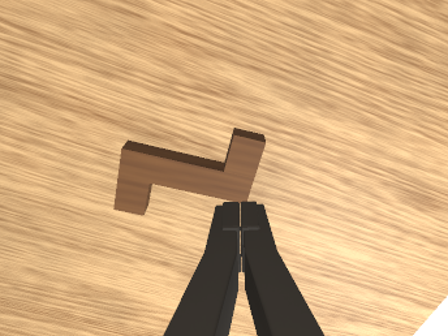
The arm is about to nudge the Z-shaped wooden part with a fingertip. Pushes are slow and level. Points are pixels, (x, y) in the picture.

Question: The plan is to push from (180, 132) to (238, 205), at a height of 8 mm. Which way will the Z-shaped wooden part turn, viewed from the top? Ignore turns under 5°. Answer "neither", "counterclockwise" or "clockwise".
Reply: clockwise
